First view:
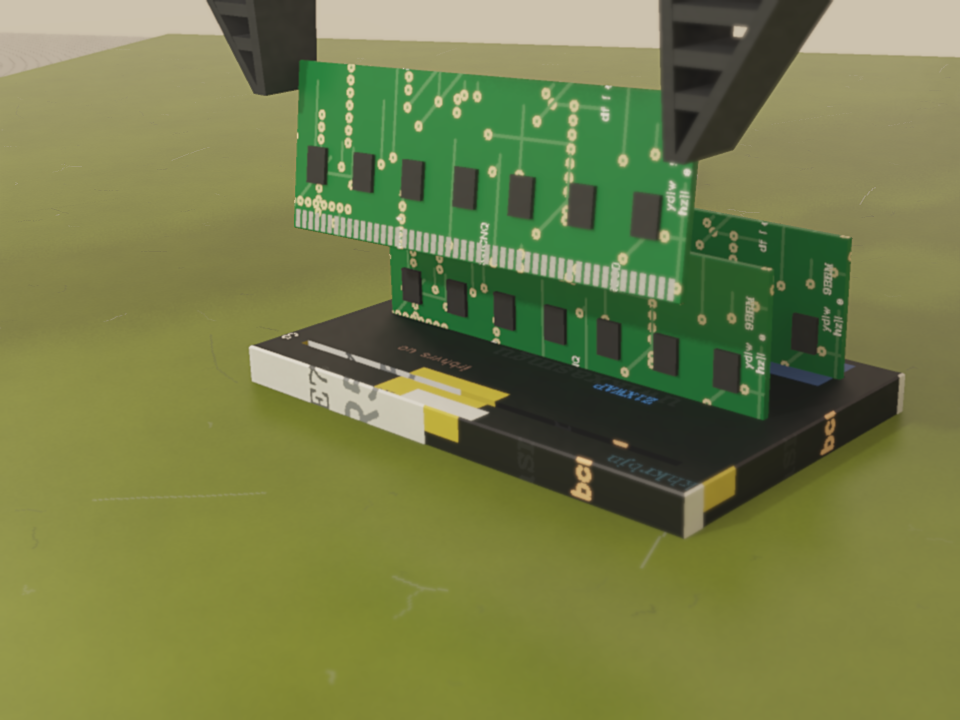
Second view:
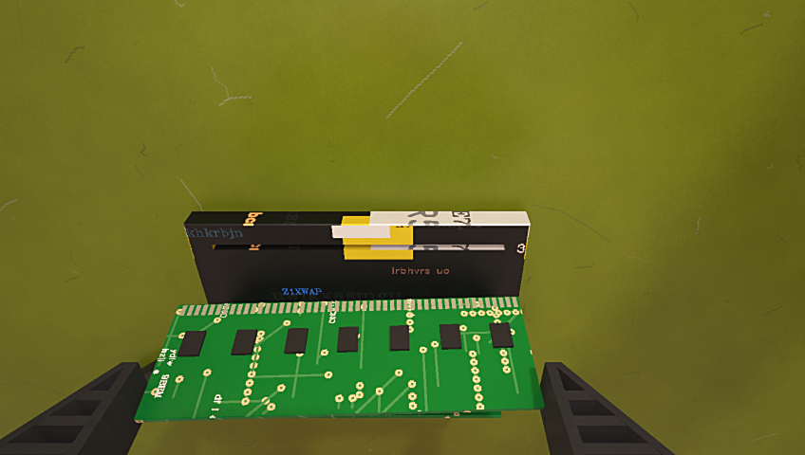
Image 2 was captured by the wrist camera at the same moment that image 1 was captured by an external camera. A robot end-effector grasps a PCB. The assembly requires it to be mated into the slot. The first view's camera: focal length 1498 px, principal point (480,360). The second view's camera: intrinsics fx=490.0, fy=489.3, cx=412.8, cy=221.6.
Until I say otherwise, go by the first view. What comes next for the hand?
Tilt the PCB's back end 5 deg left and 8 deg closer to the camera, pivoting on its leading end. Then push it straight in.
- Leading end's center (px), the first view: (467,261)
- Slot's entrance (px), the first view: (471,396)
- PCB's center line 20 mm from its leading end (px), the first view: (473,154)
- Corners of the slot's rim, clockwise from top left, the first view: (307,345), (314,342), (673,459), (666,462)
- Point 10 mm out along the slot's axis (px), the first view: (469,347)
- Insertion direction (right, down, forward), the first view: [0.03, 0.94, 0.35]
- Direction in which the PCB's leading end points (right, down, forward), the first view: [-0.06, 0.98, 0.21]
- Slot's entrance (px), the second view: (358,247)
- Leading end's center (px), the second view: (350,301)
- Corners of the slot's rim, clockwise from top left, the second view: (218,244), (498,244), (498,249), (219,249)
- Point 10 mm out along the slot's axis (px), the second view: (356,265)
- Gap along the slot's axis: 27 mm
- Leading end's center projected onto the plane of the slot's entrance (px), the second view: (358,247)
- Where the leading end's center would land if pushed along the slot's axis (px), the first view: (471,396)
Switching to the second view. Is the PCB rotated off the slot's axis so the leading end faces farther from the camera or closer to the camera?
Closer
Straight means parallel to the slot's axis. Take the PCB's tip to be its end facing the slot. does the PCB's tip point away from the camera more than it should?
no
